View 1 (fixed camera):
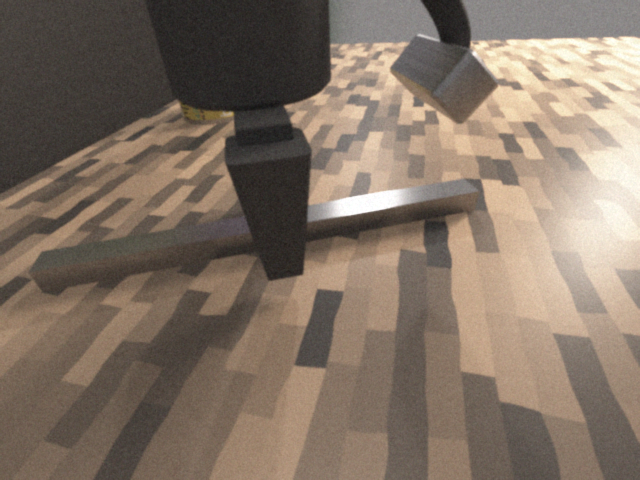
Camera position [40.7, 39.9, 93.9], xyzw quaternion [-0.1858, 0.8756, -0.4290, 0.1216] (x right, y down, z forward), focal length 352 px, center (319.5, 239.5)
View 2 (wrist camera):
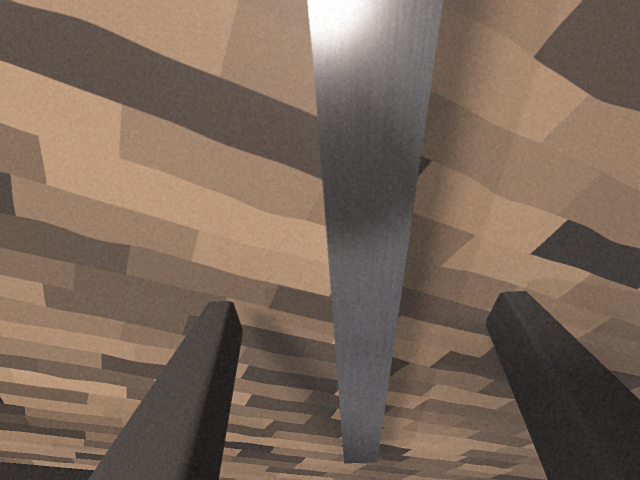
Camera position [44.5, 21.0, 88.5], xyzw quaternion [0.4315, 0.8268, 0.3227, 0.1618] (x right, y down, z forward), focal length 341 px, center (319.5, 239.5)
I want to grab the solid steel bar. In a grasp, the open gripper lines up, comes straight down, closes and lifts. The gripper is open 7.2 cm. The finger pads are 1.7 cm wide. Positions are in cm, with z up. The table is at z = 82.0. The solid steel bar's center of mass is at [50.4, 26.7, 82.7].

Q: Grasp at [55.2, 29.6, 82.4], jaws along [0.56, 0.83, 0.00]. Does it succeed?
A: No
